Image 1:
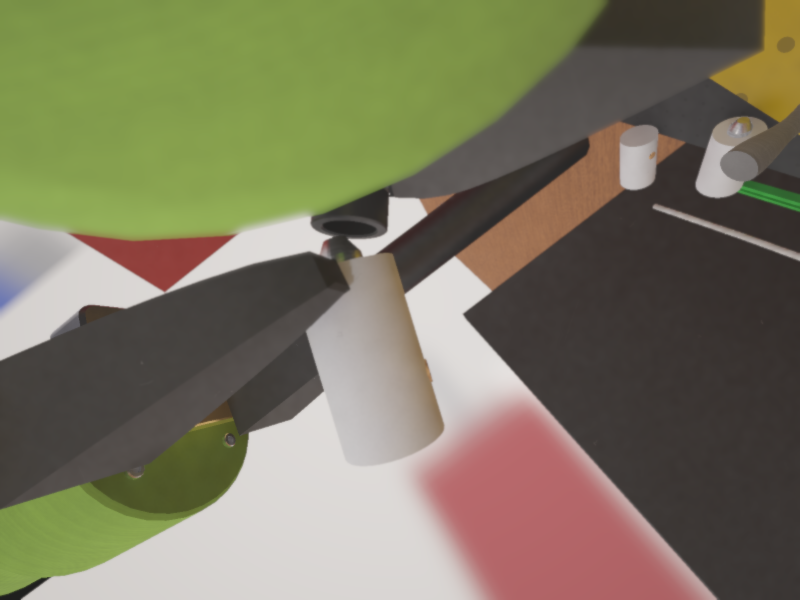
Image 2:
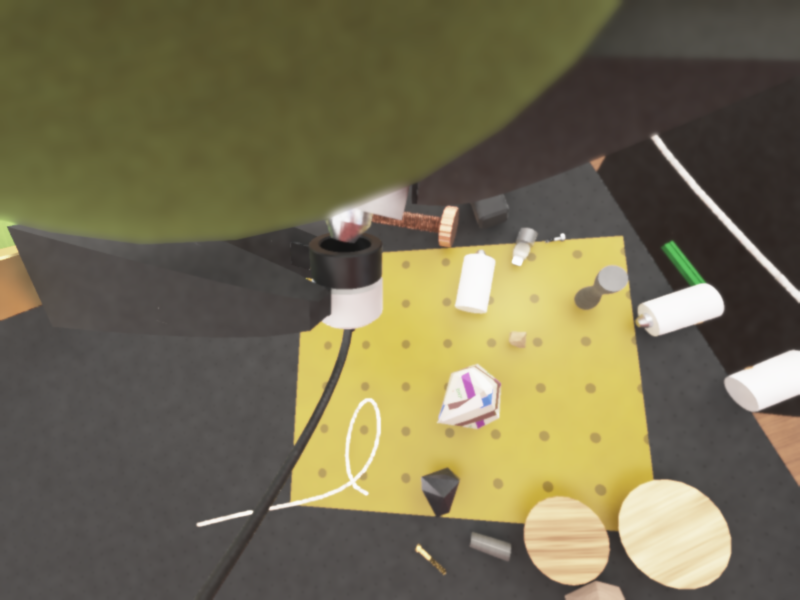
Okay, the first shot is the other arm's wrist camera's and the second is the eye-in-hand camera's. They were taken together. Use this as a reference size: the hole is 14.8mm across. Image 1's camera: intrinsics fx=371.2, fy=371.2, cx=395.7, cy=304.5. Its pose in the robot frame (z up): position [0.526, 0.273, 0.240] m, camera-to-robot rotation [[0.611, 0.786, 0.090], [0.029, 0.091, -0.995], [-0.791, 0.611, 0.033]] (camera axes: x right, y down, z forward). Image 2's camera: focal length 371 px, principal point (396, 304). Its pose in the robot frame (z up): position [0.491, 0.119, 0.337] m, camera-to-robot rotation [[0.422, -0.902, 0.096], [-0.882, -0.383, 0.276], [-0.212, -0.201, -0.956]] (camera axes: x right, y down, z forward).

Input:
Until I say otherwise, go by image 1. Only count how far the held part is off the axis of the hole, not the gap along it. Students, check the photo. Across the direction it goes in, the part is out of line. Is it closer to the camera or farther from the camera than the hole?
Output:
Farther
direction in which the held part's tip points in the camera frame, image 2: [-0.23, 0.95, 0.22]
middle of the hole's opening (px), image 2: (345, 242)
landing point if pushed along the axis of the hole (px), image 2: (343, 248)
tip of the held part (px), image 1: (334, 239)
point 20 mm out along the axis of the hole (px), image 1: (345, 301)
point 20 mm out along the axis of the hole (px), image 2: (342, 170)
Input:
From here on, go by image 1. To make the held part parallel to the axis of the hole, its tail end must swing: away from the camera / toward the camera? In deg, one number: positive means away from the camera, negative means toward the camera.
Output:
-2
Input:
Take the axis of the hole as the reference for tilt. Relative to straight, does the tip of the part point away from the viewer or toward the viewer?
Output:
toward
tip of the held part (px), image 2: (342, 239)
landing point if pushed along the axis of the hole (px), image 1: (334, 230)
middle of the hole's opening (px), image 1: (349, 229)
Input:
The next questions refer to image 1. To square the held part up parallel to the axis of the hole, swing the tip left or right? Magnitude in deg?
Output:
right, 20°
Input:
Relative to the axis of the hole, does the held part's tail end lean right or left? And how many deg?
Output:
right, 20°
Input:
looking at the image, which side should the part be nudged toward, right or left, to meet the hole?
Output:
right
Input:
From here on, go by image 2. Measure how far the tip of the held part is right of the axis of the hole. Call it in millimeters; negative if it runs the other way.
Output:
-0.8
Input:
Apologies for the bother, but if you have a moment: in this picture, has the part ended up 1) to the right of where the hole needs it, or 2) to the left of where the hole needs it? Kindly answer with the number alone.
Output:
2
